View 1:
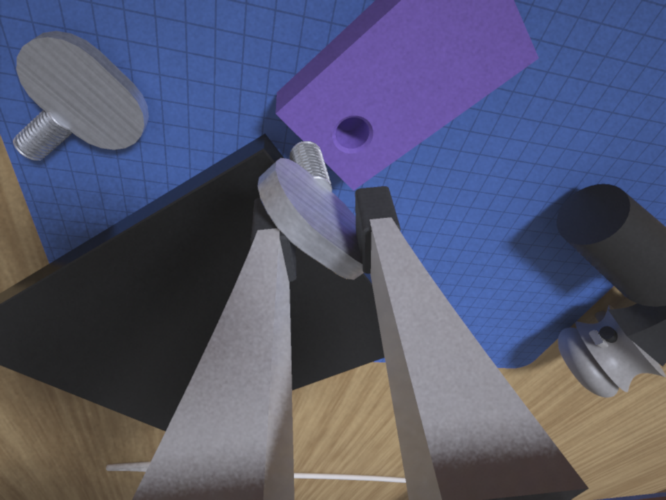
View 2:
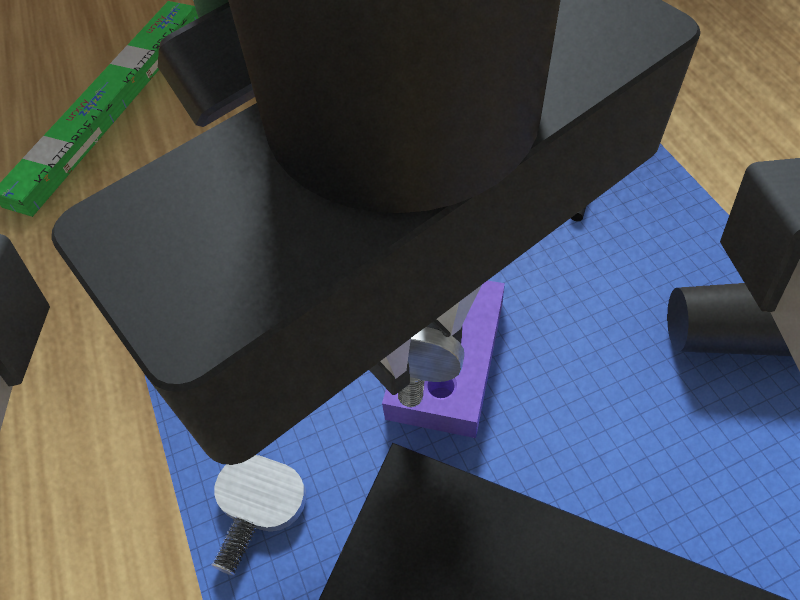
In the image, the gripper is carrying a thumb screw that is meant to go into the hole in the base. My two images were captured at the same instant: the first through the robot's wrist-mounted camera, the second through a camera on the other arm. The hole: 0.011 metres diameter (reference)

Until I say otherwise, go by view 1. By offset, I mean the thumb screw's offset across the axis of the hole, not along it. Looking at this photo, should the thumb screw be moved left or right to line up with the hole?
It should be moved right.
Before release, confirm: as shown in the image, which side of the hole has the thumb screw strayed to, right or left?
Left
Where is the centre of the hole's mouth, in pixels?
(352, 135)
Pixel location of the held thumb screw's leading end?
(305, 155)
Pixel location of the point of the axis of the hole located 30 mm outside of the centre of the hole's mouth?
(365, 190)
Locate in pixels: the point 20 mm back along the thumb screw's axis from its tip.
(314, 193)
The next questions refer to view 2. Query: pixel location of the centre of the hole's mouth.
(440, 384)
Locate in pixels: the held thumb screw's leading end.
(410, 396)
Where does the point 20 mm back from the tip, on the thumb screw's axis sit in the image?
(411, 369)
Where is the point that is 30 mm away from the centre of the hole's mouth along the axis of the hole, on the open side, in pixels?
(439, 347)
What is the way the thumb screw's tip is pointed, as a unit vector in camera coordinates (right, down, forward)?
[-0.01, 0.61, 0.79]
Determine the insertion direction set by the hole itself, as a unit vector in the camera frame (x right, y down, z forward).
[0.06, 0.56, 0.83]
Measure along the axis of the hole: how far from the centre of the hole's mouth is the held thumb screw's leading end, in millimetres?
9.7 mm
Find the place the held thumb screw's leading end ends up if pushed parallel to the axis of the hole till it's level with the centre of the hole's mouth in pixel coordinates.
(411, 407)
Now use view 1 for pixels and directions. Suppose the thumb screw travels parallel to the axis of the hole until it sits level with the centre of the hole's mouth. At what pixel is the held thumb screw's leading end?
(304, 139)
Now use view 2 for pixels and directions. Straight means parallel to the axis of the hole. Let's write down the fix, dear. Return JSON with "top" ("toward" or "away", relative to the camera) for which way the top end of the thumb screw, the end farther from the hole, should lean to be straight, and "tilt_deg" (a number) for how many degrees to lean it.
{"top": "toward", "tilt_deg": 3}
